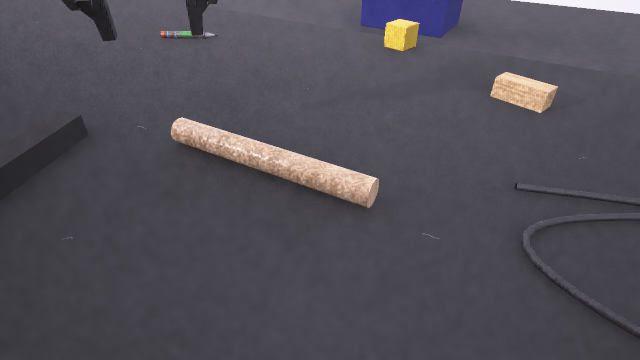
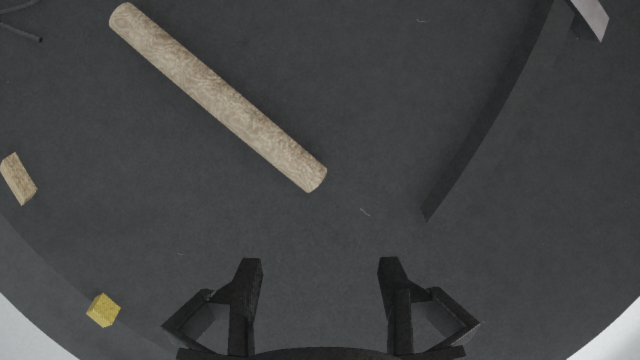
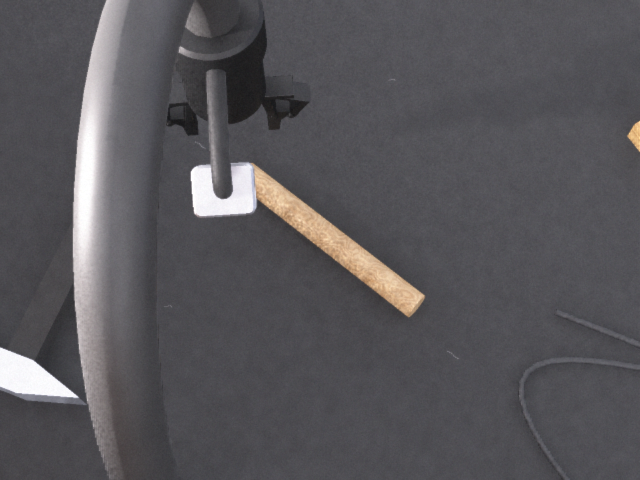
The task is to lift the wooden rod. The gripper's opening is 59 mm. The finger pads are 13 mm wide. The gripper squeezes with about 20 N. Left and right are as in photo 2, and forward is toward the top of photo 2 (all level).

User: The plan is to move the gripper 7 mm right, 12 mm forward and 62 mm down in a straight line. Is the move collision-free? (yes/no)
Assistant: yes
